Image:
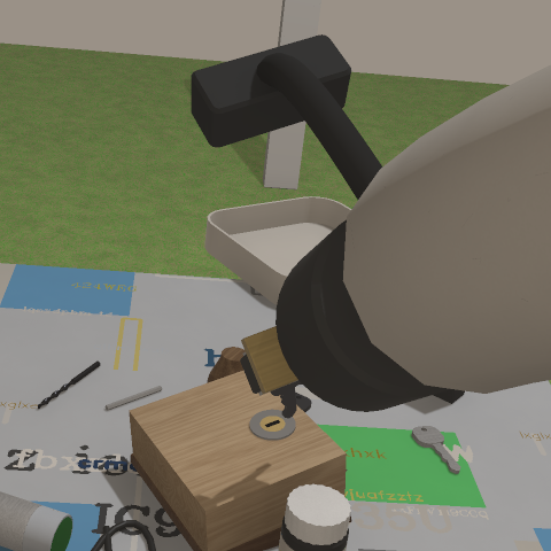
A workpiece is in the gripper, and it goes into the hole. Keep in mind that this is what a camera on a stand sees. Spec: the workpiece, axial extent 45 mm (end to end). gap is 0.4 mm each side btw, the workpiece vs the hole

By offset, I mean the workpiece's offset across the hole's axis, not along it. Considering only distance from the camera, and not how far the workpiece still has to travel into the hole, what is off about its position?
It is too close to the camera
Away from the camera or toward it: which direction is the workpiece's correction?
Away from the camera.
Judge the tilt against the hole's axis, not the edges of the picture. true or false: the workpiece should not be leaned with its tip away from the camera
true
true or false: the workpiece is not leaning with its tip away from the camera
false
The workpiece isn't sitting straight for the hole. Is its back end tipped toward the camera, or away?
Toward
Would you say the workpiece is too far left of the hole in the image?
No
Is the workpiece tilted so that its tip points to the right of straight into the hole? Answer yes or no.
yes
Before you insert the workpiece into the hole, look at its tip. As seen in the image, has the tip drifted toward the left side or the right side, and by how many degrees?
The right side, 3 degrees
